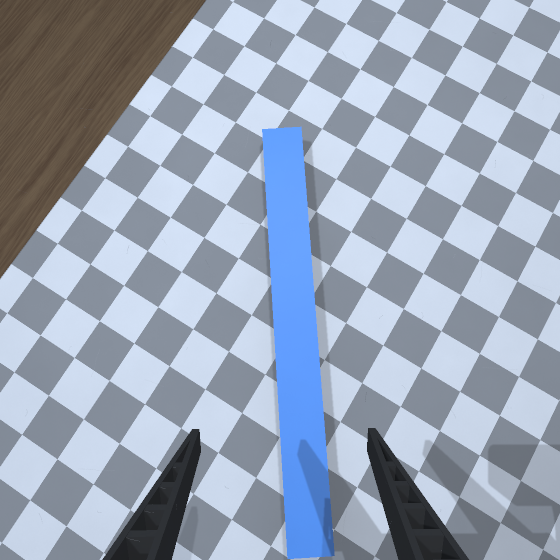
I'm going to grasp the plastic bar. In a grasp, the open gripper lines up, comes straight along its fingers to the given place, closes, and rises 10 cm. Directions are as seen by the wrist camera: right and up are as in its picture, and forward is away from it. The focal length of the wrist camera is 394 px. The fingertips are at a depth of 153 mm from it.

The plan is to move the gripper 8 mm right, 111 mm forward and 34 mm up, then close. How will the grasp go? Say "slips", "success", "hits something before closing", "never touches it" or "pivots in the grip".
success

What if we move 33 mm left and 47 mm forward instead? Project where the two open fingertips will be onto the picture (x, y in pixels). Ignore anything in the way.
[154, 403] and [282, 402]

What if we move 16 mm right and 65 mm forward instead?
[252, 392] and [369, 391]

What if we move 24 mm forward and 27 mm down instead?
[211, 477] and [355, 476]

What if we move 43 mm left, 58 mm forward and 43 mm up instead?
[142, 316] and [263, 316]

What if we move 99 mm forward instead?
[231, 377] and [333, 376]

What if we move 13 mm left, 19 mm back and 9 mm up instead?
[150, 437] and [340, 436]

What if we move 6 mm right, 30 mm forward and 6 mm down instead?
[227, 426] and [367, 425]

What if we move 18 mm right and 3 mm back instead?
[245, 443] and [415, 442]
